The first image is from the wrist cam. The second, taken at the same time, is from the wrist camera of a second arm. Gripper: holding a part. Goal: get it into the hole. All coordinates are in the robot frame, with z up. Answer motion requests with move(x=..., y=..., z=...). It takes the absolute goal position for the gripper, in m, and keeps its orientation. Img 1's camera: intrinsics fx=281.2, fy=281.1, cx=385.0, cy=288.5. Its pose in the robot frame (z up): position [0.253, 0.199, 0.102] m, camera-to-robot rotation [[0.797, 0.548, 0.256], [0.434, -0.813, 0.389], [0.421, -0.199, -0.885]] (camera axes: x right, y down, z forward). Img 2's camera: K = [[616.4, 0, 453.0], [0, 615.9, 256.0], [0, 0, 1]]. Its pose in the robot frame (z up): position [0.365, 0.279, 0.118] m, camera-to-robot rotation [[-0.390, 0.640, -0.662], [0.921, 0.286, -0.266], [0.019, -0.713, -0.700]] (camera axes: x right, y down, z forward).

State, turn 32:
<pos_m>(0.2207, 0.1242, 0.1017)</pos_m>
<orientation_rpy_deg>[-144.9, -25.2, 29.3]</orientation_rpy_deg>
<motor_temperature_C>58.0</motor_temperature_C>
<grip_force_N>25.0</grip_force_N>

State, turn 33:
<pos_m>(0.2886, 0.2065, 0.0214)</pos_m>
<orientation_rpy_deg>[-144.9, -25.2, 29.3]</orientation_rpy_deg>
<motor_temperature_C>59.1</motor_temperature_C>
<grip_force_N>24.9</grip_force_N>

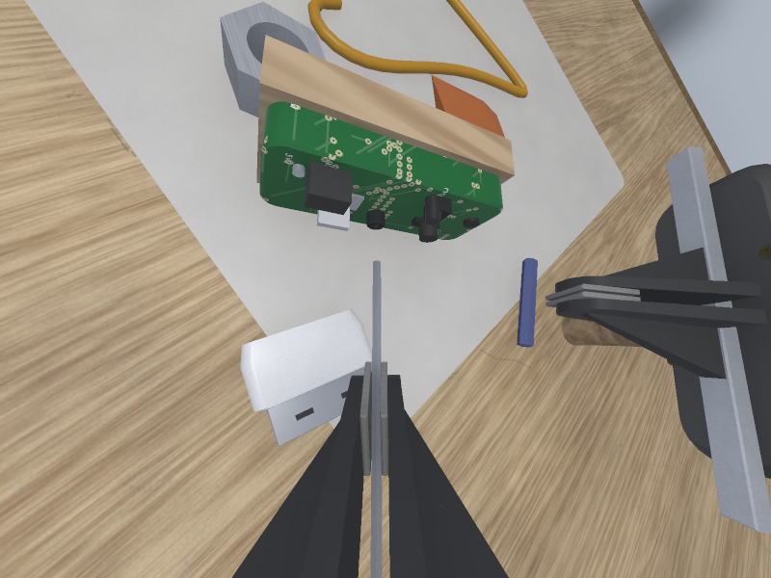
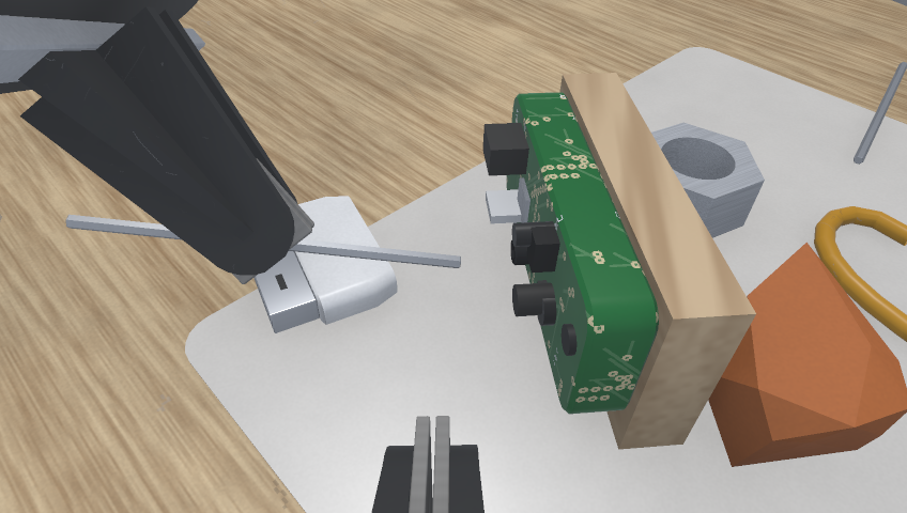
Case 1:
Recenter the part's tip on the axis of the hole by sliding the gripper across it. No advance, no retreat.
move(x=0.2876, y=0.2060, z=0.0228)
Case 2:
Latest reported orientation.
[-144.9, -25.2, 29.3]
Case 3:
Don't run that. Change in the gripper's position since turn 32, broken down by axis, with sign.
(0.0679, 0.0823, -0.0803)
